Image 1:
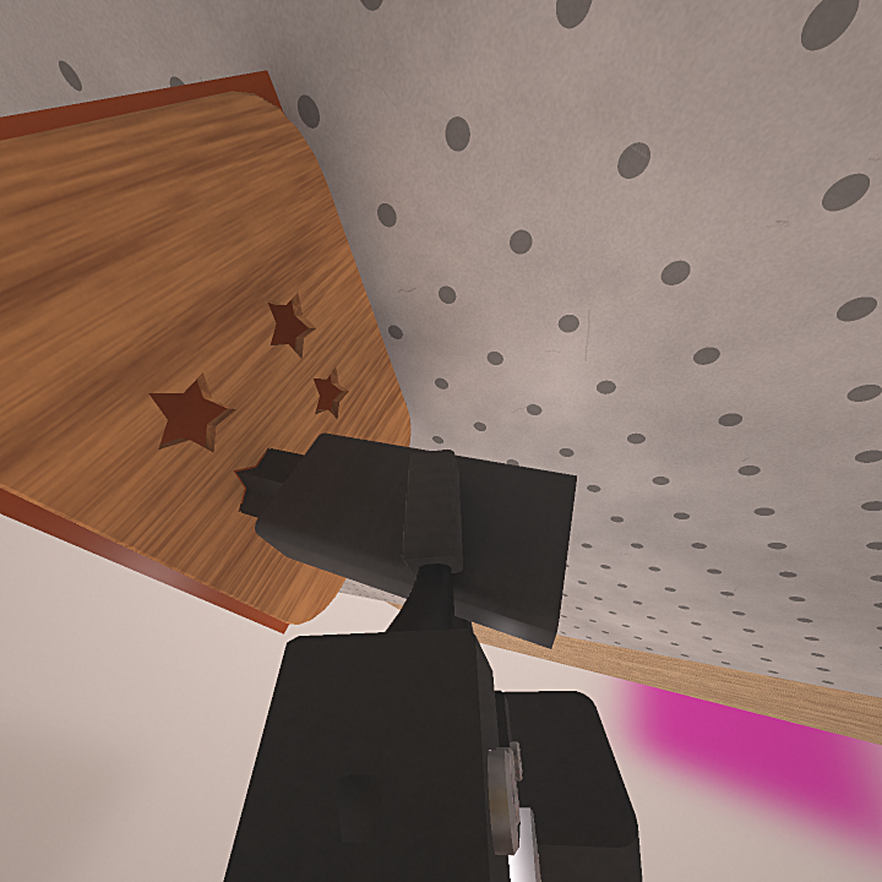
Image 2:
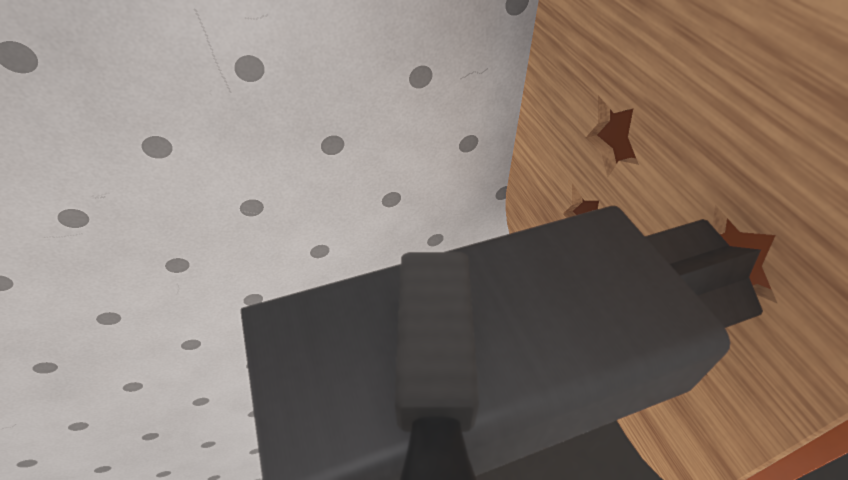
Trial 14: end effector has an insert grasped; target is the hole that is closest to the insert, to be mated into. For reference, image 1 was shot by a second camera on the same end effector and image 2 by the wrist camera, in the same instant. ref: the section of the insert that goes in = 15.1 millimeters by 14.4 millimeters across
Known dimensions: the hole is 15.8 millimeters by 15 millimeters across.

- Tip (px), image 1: (262, 481)
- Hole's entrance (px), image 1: (262, 481)
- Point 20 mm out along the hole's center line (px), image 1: (331, 498)
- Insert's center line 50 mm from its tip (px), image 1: (471, 535)
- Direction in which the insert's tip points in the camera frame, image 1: [-0.93, -0.14, 0.35]
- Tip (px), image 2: (723, 269)
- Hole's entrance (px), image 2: (732, 258)
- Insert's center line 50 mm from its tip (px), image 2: (397, 378)
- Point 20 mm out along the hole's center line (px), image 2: (615, 297)
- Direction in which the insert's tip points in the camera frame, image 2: [0.94, -0.25, 0.23]
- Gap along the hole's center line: 1.6 mm
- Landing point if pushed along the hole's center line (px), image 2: (732, 266)
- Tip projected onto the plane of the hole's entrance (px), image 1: (257, 480)

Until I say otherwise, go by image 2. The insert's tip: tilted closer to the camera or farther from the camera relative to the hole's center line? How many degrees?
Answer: Farther, 0.3°

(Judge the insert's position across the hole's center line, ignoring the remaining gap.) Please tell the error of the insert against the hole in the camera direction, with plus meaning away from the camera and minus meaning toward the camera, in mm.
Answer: +0.8 mm

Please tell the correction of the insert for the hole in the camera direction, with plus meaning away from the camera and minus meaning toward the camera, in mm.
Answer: -0.8 mm

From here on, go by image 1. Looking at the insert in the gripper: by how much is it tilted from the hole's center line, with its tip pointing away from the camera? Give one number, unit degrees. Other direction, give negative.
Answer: -0.3
